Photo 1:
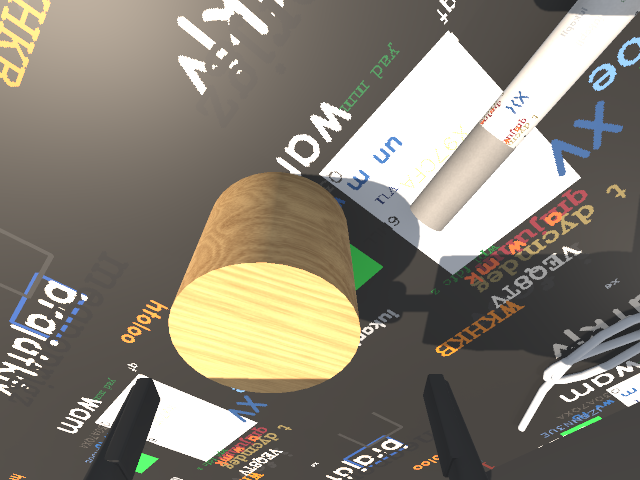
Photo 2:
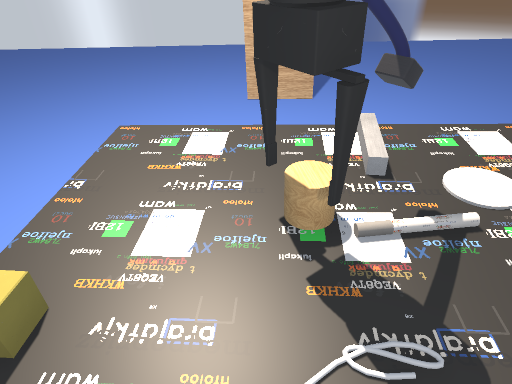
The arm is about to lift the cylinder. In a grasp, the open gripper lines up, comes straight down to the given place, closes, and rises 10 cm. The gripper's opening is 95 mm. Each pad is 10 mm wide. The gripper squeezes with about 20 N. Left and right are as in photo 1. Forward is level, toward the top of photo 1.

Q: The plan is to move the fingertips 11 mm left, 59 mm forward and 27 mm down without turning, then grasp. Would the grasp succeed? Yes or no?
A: No

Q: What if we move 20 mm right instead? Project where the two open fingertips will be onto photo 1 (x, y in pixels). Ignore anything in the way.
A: (215, 387) and (482, 384)

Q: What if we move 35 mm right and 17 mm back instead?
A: (260, 414) and (509, 410)
